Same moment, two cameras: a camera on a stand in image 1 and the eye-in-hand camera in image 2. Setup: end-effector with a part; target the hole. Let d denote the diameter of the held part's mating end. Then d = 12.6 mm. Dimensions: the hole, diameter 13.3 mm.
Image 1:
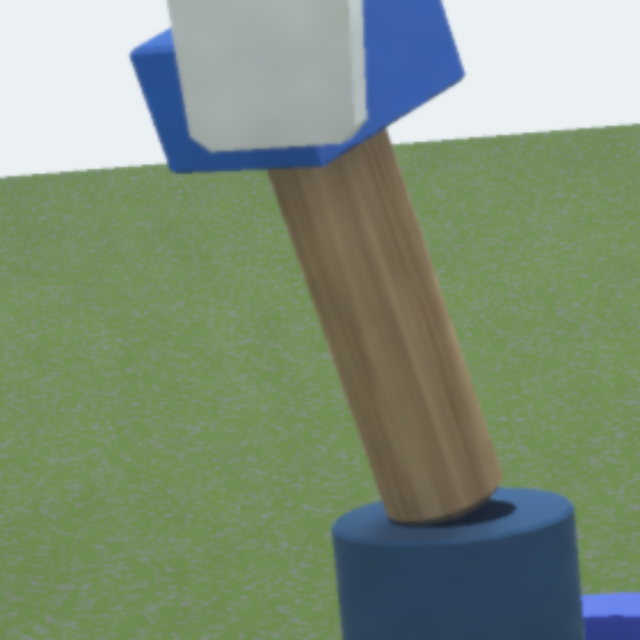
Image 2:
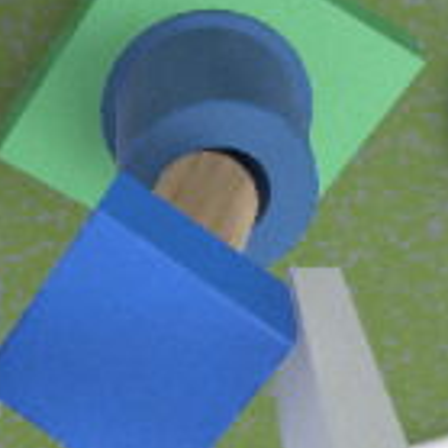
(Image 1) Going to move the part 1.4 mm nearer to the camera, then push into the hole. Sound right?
No. That move goes the wrong way. Swing the part's rear end 13° to the right and 9° further from the camera, pivoting on its tip. Shift the part 1.4 mm further from the camera. Then guide it straight in.
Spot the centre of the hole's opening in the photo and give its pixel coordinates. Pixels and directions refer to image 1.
(452, 513)
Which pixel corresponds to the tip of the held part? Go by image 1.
(447, 501)
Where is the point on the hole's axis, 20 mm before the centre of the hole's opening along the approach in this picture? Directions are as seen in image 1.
(434, 322)
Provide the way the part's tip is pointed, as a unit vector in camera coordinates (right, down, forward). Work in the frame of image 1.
[0.30, 0.88, 0.37]
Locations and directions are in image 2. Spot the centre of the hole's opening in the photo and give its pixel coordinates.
(217, 194)
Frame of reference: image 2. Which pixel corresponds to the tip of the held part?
(206, 199)
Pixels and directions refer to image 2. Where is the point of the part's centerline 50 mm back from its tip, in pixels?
(138, 347)
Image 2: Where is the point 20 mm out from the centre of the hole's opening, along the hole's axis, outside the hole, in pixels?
(228, 275)
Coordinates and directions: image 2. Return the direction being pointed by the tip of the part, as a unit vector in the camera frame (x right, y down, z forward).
[0.22, -0.38, 0.90]
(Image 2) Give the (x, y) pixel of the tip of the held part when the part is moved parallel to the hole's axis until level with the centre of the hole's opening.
(206, 194)
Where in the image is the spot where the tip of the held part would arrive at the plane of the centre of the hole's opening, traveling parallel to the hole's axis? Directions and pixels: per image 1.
(448, 516)
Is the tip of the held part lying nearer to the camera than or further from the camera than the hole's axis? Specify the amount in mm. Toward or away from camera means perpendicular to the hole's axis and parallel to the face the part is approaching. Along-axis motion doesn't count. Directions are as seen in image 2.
Nearer, 0.3 mm
